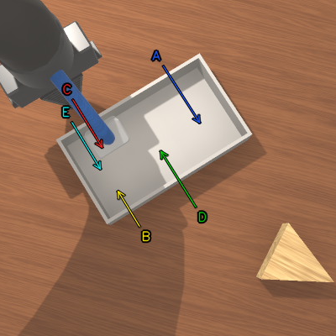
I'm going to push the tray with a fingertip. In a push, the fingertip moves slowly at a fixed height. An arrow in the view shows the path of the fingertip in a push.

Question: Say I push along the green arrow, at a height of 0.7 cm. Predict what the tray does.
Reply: It slides along with almost no turn.
